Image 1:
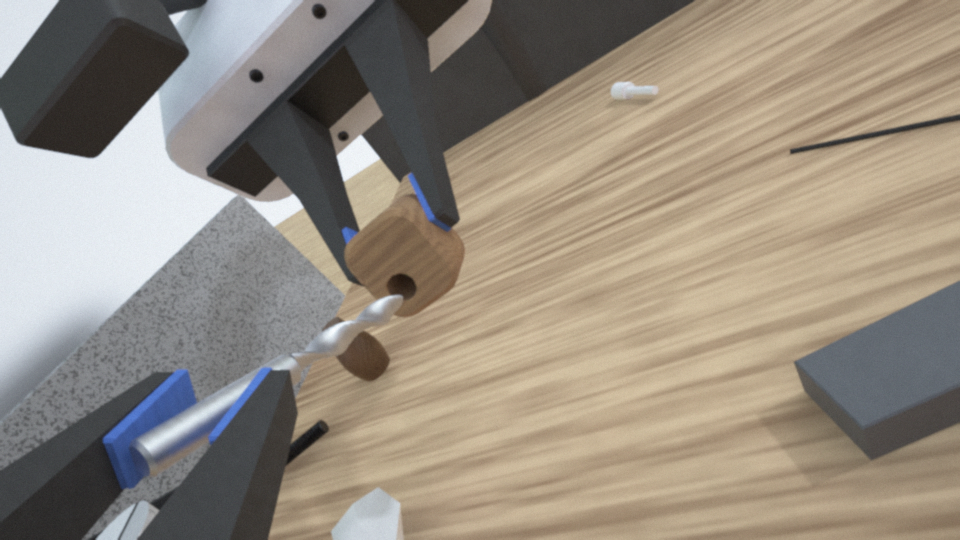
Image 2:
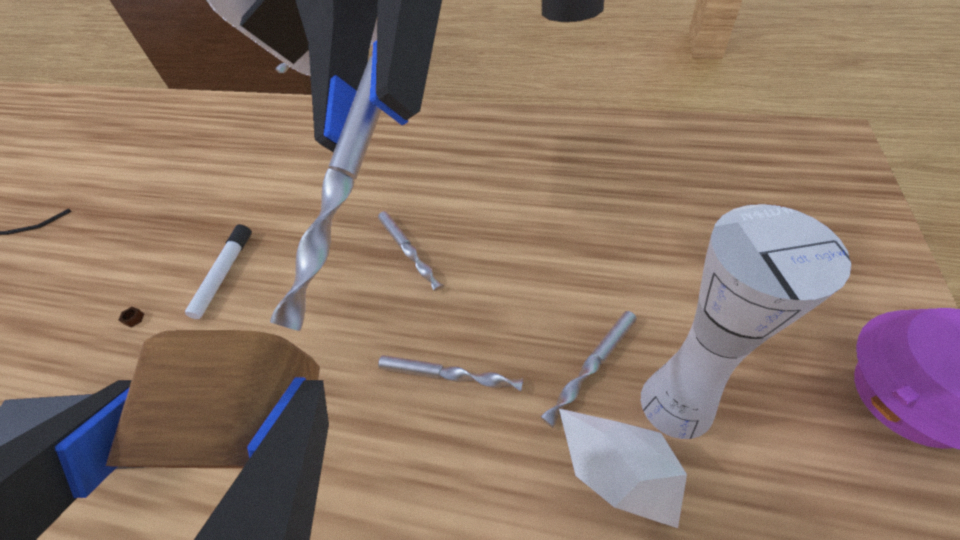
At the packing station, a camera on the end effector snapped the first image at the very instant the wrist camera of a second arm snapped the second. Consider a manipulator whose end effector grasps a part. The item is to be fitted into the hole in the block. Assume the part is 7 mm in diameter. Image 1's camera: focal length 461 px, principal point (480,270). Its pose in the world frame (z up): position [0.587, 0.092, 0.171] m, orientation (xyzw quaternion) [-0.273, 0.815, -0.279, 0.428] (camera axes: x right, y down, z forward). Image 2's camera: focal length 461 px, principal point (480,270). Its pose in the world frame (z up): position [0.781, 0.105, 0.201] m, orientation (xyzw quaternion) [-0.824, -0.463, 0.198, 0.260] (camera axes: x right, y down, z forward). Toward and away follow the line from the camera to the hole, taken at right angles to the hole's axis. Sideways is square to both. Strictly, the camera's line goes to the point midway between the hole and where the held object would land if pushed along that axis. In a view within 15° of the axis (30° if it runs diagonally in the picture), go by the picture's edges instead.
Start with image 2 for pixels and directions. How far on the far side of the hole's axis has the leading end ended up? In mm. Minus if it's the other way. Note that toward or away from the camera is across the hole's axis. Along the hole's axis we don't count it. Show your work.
Image 2: leading end at (285,326), hole at (271,354)
Image 1: leading end at (396,303), hole at (401,287)
Let g be the gap along the axis, d the offset away from image 2's camera, and s the offset to the right in image 2
s ≈ 1.7 mm
In image 2 it looks 6.5 mm out along the axis: 0.98 g - 0.22 d = 6.5
In image 1 it looks 0.9 mm across the axis (right is positive): 1.0 d + 0.05 s = 0.9
Solving: g = 6.8 mm, d = 0.8 mm
So: 0.8

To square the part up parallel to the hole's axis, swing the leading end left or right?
Right

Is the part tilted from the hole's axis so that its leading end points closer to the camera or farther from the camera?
Farther

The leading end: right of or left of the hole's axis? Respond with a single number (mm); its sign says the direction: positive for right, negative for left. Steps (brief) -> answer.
Leading end at (285,326), hole at (271,354)
Gap along the axis ≈ 6.8 mm
Pushed straight in, it lands at (279,356)
Its miss has a component of 8.3 px right
Scale that way ≈ 4.9 px/mm
Offset = 8.3 / 4.9 = 1.7 mm
So: 1.7
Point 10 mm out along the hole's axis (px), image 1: (393,301)
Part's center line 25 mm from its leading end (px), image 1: (334,341)
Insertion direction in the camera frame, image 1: [0.07, -0.35, 0.93]
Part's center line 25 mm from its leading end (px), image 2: (323,225)
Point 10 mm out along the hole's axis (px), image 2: (279,311)
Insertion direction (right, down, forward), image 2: [0.00, 0.91, -0.41]
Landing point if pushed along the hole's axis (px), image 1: (401,293)

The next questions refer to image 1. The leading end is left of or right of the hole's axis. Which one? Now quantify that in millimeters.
0.9 mm right

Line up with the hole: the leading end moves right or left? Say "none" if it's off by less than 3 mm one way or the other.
none
